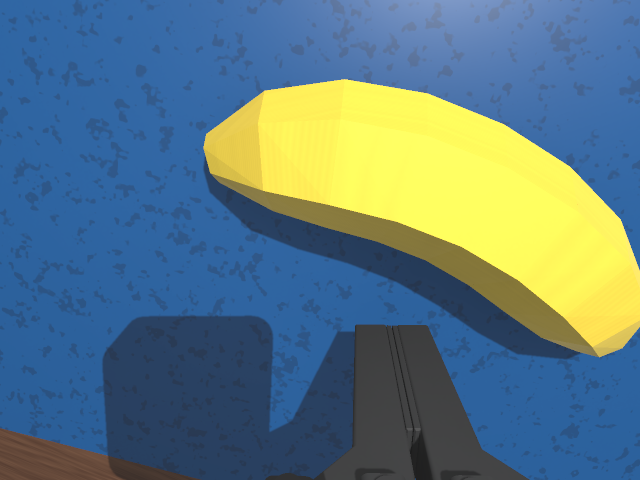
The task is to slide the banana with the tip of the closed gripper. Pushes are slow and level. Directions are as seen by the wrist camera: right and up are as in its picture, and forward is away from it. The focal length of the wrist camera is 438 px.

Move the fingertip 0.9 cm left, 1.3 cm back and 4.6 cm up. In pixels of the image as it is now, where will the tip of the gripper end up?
(361, 158)

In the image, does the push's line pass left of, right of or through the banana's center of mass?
Left of it

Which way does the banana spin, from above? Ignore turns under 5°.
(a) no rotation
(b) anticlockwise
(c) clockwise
c
